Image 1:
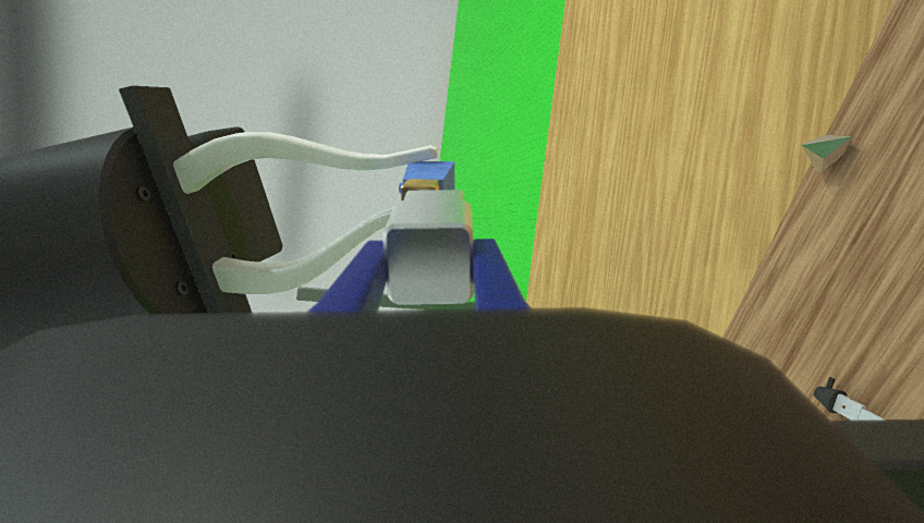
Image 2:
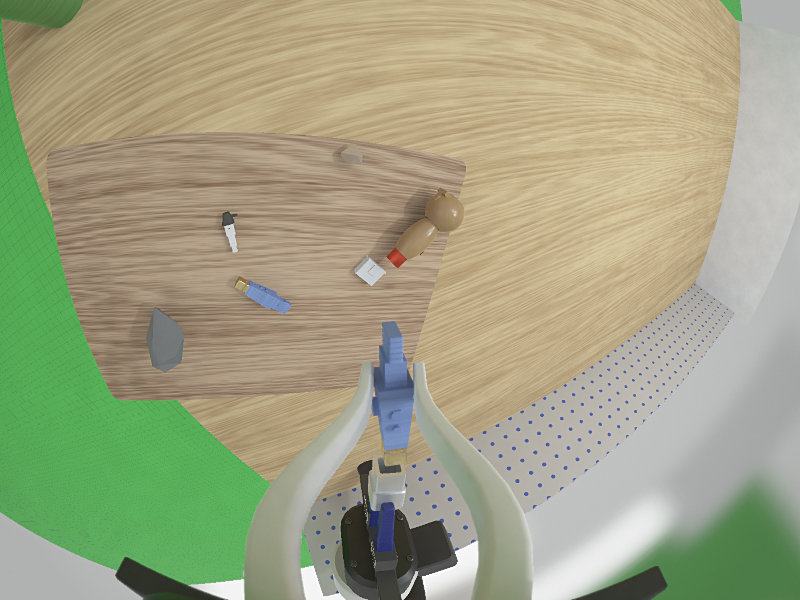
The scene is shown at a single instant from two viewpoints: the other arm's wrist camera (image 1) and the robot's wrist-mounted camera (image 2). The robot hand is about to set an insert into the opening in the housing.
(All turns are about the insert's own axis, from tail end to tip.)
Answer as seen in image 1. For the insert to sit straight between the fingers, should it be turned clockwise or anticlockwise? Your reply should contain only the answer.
Anticlockwise
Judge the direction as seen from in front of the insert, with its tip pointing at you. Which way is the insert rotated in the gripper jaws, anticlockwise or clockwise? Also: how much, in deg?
12.4 degrees clockwise
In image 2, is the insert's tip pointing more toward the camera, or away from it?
Away
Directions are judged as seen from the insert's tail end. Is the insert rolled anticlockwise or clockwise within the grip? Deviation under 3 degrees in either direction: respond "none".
Anticlockwise
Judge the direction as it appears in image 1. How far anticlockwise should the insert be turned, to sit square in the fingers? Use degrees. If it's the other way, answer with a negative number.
12.4
